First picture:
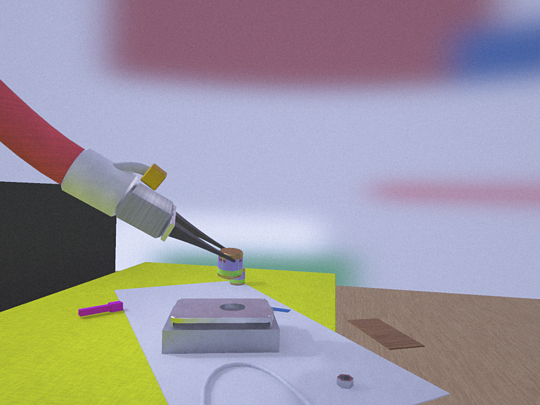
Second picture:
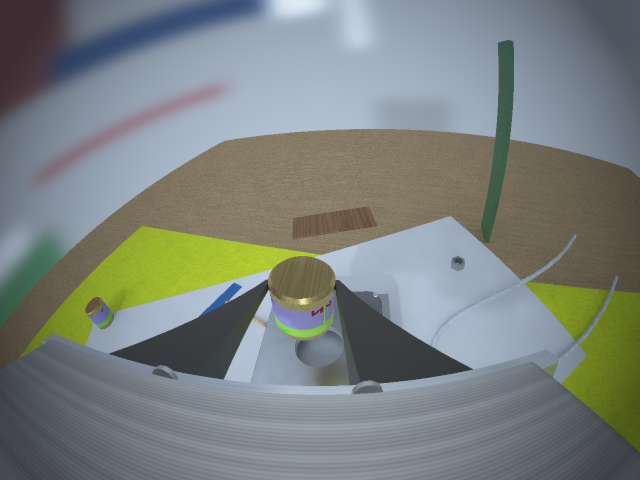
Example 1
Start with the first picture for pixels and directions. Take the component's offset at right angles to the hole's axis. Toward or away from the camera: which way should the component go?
Toward the camera
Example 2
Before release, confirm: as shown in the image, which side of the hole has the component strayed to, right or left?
Left
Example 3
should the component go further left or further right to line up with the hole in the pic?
further right
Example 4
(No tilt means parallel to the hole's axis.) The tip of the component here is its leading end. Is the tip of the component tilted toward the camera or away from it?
away
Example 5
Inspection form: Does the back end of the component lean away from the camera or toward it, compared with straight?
The back end leans 9° toward the camera.
